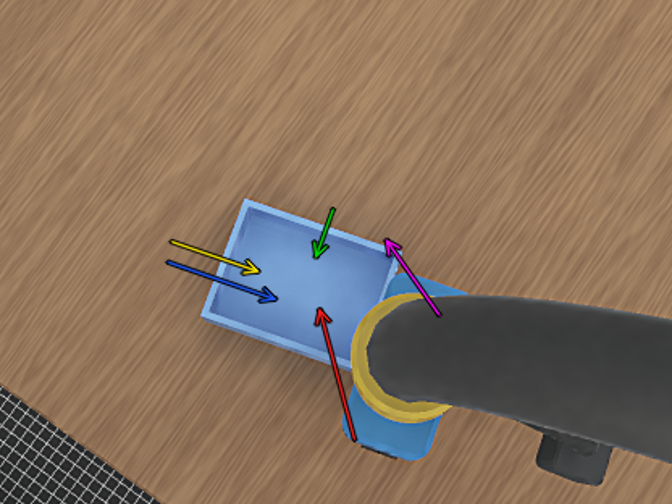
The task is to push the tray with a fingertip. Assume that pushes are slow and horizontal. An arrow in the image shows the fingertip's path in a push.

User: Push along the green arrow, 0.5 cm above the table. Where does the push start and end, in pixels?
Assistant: From [333, 209] to [316, 256]

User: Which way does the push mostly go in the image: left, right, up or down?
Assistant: down

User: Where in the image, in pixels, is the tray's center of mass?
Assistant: [303, 288]

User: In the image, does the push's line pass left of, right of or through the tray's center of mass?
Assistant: Through it

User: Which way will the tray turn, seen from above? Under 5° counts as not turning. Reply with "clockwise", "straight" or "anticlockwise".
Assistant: straight
